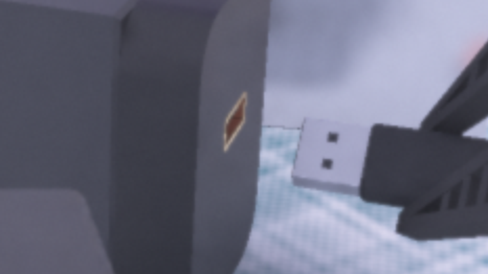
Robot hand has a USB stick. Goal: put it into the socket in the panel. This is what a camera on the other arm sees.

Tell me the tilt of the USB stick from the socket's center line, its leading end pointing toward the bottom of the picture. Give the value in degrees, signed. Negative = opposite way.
1
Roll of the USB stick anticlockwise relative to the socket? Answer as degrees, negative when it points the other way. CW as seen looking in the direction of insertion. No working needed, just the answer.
38
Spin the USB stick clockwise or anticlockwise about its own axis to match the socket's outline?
Clockwise
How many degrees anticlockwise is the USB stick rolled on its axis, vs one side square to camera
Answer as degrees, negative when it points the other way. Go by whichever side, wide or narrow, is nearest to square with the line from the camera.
-25
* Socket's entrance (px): x=234, y=121
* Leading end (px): x=298, y=151
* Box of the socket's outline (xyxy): [224, 95, 244, 147]
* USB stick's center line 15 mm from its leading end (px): x=384, y=164
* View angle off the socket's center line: 77°
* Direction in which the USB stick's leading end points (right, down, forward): [-0.92, -0.14, 0.36]
